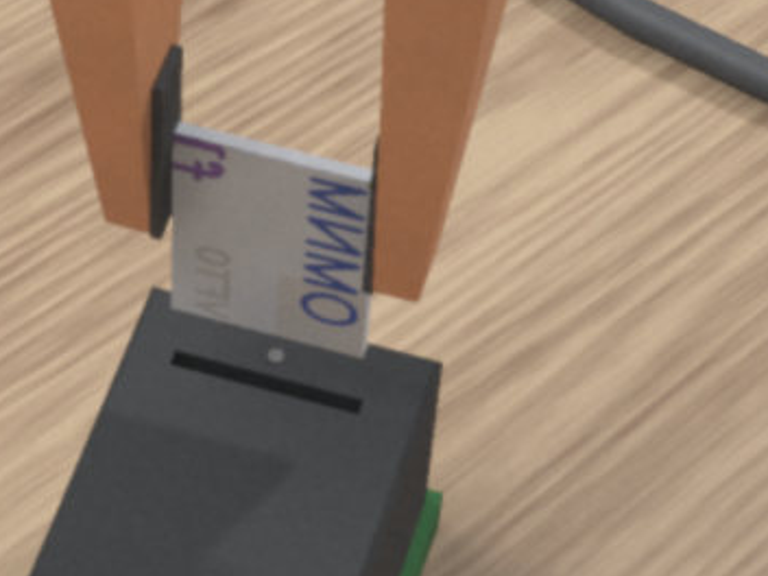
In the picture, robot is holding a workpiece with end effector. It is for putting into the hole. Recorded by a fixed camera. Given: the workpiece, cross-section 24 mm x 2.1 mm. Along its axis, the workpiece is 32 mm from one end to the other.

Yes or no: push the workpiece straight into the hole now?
Yes. It's lined up and straight, so guide it straight in.

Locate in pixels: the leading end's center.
[268, 327]

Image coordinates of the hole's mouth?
[266, 382]

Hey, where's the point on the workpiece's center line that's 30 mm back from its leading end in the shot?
[277, 163]

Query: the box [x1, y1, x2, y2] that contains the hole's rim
[168, 349, 364, 414]

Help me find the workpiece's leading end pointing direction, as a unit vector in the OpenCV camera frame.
[-0.04, 0.61, 0.79]

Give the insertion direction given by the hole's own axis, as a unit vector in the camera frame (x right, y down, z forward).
[-0.04, 0.61, 0.79]
